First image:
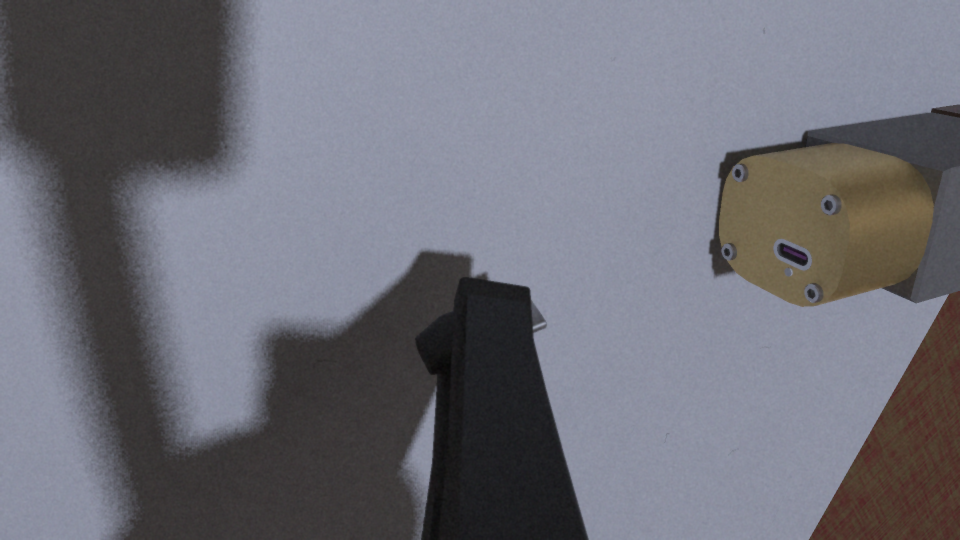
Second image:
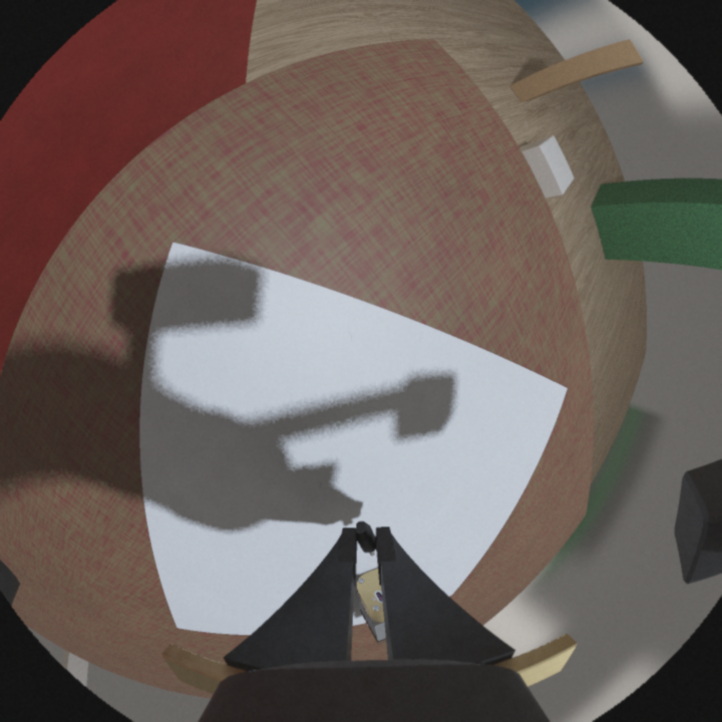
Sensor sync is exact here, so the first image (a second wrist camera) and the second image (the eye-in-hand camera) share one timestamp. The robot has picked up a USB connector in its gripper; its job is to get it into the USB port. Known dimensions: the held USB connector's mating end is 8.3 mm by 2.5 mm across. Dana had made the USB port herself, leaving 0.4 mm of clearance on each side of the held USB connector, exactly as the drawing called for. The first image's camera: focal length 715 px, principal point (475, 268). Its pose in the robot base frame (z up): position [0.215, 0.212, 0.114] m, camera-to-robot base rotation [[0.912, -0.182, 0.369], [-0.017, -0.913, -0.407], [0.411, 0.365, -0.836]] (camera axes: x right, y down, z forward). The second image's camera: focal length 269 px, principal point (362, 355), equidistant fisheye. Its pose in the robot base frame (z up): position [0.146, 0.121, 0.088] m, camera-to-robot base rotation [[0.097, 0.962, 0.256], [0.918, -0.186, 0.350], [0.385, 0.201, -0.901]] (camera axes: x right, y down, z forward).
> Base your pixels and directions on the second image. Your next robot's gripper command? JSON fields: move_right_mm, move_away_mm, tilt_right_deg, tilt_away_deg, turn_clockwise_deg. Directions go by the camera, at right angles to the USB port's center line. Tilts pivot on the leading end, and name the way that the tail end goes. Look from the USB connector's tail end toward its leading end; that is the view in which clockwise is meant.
{"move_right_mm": 0.3, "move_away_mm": -0.9, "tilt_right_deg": 9, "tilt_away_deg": 2, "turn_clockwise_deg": -22}
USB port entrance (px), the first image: (792, 254)
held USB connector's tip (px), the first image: (537, 311)
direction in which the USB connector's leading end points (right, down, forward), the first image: [0.90, -0.33, 0.28]
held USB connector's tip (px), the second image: (372, 550)
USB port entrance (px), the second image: (379, 596)
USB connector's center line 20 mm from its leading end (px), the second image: (362, 531)
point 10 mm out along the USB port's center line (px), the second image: (379, 591)
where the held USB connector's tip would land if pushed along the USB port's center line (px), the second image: (379, 595)
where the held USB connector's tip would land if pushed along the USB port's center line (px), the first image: (789, 252)
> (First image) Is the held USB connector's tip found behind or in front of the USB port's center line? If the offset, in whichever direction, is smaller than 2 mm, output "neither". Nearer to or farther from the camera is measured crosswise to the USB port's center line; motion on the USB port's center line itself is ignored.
neither
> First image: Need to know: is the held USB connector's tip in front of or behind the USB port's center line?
behind
